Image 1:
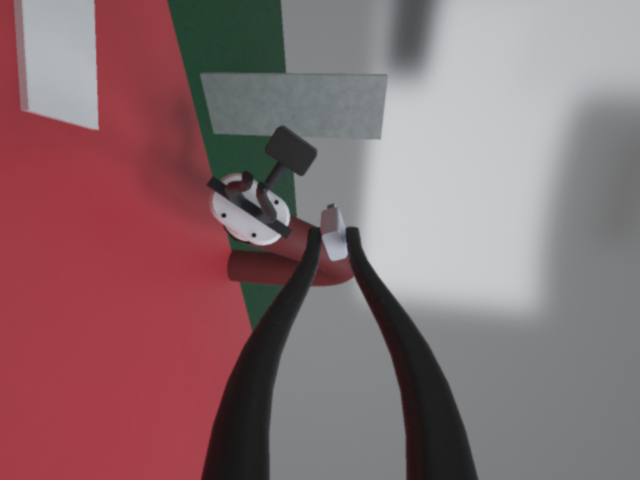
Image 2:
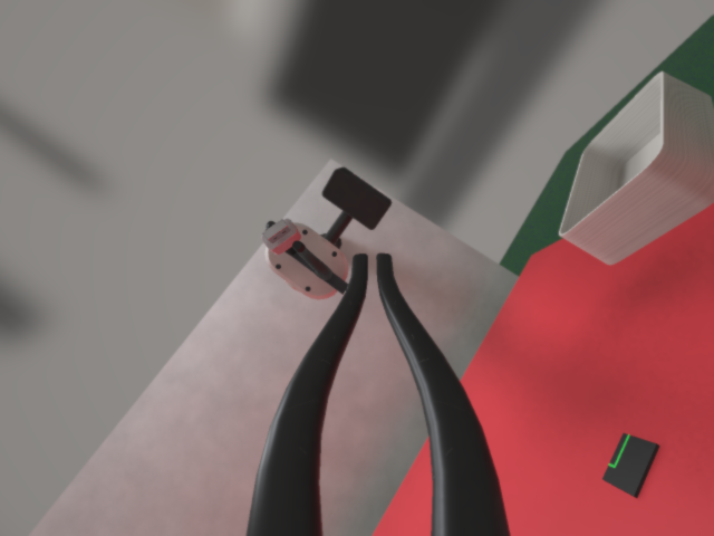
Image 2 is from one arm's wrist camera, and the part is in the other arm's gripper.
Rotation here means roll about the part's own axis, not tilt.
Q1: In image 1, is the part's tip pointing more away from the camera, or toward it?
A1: Away
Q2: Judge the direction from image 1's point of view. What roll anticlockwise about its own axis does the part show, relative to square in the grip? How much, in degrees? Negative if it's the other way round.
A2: +16
